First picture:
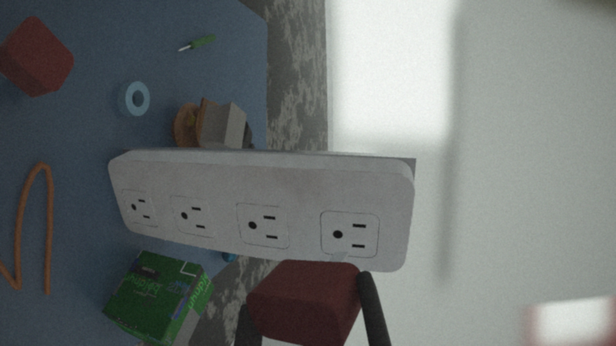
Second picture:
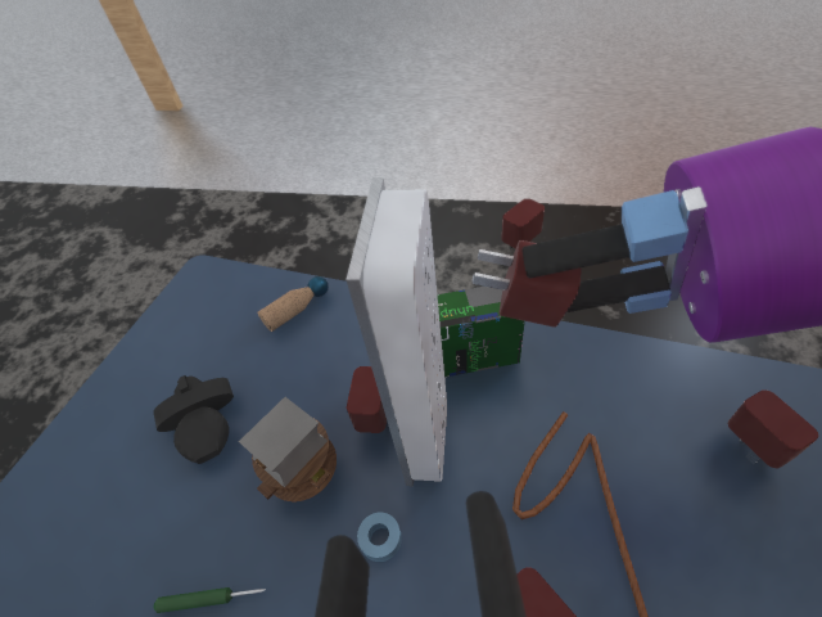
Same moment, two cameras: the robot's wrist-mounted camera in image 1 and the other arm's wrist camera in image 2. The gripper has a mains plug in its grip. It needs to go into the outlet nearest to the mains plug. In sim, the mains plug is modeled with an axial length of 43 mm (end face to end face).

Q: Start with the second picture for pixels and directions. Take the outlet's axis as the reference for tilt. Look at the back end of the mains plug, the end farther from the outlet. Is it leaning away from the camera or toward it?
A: Away

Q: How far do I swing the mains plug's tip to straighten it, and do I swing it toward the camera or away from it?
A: 2.5°, away from the camera

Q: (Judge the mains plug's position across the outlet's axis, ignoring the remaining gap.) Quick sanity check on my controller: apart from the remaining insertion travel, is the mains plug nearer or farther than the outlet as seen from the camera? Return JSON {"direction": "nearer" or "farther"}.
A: {"direction": "farther"}

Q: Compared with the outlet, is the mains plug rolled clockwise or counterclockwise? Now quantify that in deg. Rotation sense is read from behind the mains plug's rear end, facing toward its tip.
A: Counterclockwise, 11.0°

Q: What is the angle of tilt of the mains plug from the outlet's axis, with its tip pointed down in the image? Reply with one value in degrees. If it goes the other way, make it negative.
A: -11.5

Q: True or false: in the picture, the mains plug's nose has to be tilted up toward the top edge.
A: False
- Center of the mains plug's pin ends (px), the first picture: (333, 264)
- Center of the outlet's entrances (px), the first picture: (349, 235)
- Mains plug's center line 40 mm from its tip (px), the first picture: (295, 318)
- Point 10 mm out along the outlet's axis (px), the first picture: (346, 246)
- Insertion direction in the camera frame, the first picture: [0.25, -0.38, 0.89]
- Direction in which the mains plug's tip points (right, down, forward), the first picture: [0.41, -0.25, 0.88]
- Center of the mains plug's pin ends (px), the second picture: (474, 271)
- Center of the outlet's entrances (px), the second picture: (427, 269)
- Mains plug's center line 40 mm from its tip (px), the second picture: (561, 290)
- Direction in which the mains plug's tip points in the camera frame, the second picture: [-0.97, -0.21, 0.07]
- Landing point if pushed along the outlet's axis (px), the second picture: (428, 271)
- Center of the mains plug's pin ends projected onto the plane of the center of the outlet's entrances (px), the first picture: (340, 239)
